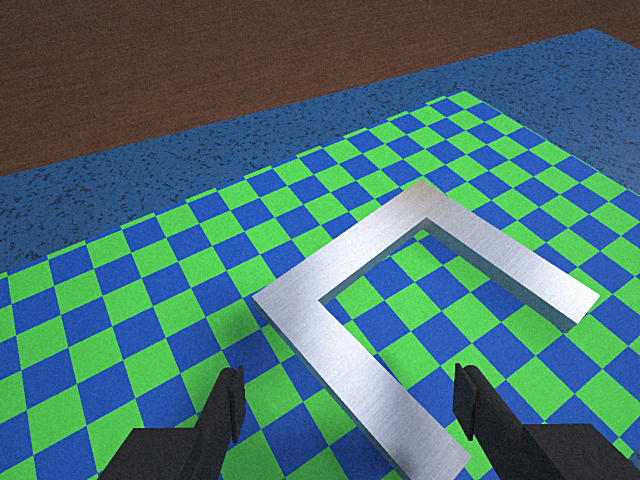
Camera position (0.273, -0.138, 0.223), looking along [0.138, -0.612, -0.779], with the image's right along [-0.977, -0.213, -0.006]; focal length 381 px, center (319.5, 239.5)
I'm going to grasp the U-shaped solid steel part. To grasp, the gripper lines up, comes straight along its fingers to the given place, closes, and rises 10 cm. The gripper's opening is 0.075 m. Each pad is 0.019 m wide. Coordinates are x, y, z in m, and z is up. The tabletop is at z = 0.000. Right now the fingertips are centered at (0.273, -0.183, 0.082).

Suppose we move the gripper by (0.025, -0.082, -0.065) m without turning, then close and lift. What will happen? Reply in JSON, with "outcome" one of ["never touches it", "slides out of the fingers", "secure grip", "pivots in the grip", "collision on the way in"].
{"outcome": "collision on the way in"}
